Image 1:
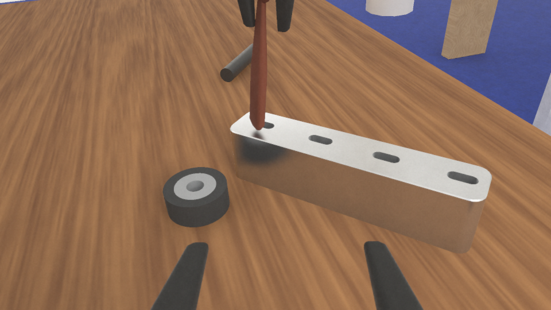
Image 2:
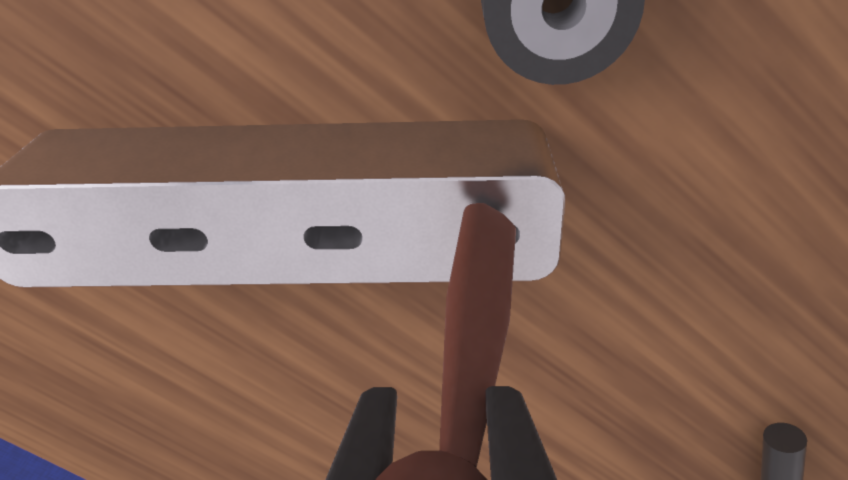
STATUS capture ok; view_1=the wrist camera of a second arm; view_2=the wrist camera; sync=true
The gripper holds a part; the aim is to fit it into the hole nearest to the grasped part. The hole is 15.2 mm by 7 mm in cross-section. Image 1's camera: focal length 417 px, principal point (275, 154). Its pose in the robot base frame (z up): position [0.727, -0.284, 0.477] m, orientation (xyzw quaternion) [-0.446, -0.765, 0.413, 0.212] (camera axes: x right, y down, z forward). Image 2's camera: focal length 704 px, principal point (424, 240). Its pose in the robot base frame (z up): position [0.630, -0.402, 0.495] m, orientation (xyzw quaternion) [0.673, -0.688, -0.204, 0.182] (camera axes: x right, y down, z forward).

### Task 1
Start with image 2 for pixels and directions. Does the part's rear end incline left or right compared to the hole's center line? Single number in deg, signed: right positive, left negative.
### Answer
-7
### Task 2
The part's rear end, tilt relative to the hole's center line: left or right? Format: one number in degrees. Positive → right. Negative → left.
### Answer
-7
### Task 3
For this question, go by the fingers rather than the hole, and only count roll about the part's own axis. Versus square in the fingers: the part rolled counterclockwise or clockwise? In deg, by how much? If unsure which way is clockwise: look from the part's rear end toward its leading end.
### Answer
31 degrees clockwise
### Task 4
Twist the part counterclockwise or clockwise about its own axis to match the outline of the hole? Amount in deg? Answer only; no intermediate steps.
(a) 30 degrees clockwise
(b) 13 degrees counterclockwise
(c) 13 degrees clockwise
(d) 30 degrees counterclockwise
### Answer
d
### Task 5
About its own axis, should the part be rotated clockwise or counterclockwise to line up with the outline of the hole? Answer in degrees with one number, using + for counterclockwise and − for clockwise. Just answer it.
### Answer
30
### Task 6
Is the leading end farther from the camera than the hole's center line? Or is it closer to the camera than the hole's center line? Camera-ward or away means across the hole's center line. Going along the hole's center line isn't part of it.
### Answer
Closer
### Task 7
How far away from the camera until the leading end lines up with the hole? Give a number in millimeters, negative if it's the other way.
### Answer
8
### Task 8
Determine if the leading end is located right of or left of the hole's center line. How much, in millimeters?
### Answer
1 mm right
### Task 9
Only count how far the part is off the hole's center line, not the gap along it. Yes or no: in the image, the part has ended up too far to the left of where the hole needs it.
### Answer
No
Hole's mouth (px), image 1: (263, 124)
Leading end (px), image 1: (256, 126)
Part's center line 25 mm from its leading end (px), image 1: (258, 91)
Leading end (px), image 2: (490, 213)
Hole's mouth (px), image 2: (490, 235)
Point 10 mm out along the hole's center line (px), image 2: (492, 257)
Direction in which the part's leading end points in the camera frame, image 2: [0.14, -0.52, 0.84]
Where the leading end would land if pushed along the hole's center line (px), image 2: (490, 208)
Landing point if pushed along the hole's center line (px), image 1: (257, 130)
